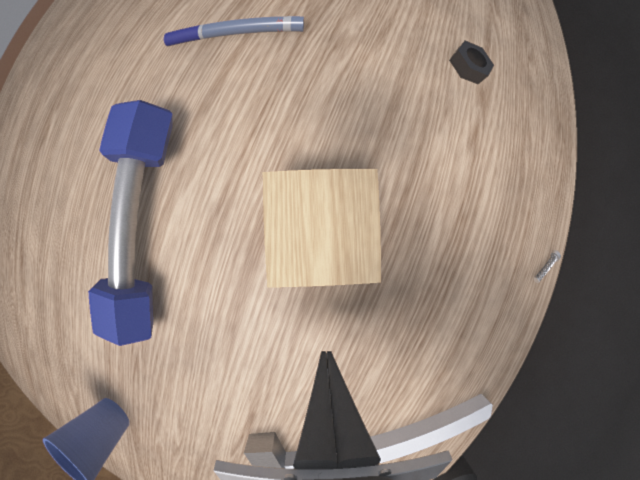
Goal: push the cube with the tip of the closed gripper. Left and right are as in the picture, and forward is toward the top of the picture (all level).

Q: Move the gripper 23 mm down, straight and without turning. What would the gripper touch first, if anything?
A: Nothing

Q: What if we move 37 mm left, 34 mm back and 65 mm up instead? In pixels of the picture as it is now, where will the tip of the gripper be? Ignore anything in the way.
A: (255, 468)

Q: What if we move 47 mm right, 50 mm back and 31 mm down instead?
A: (379, 384)

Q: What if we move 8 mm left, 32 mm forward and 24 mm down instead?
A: (312, 297)

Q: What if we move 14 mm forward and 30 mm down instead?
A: (323, 319)
